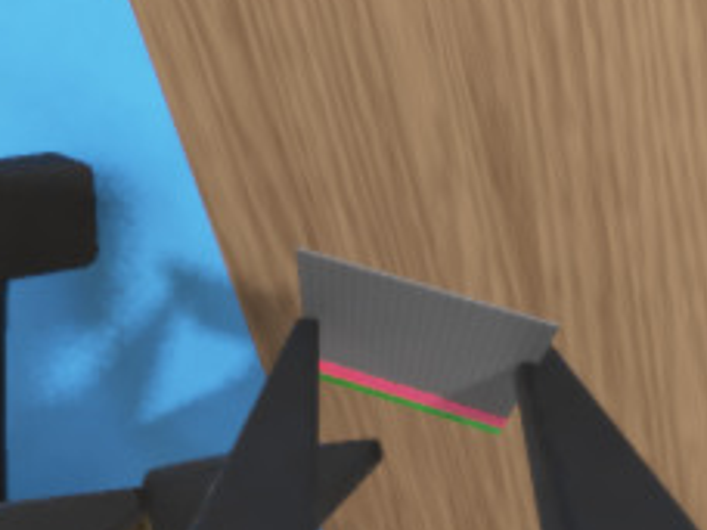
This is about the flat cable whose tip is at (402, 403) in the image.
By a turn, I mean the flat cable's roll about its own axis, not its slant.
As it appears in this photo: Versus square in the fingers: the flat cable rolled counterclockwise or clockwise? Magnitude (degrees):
clockwise, 18°
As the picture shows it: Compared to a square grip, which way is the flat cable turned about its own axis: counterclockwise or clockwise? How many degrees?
clockwise, 18°
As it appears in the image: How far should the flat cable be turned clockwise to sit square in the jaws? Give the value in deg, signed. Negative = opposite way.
-18
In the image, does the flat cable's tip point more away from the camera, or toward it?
away
